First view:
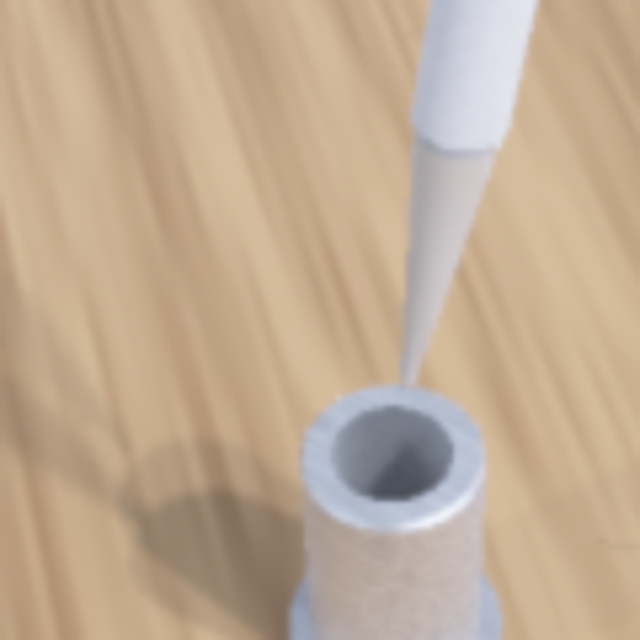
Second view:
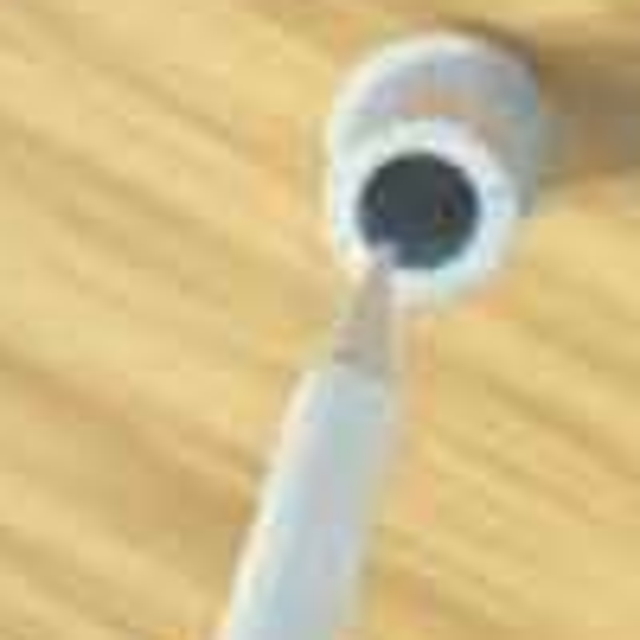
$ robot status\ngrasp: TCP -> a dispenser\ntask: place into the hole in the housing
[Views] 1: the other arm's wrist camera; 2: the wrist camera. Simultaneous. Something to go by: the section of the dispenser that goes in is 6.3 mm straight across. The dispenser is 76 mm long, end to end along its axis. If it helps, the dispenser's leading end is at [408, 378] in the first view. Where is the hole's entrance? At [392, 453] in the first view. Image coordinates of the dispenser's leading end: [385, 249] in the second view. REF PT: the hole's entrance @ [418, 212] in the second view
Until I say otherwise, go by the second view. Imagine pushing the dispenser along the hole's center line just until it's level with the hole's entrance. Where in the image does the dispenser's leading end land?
[396, 213]

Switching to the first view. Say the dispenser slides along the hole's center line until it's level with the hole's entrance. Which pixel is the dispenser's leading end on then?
[408, 464]

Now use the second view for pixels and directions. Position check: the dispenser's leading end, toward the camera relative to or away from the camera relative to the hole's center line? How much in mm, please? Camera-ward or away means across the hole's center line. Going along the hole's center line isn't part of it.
Away, 0.5 mm

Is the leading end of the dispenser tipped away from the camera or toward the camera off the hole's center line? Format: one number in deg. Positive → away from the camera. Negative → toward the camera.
-10

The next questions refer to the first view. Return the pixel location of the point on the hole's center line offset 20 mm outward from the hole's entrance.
[389, 289]

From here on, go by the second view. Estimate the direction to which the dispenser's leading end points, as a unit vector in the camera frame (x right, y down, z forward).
[-0.05, -0.38, 0.92]

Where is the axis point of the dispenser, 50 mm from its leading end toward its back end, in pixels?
[288, 613]

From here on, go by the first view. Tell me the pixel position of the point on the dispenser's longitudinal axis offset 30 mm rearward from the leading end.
[470, 61]

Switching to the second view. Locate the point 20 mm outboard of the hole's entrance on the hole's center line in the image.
[400, 281]
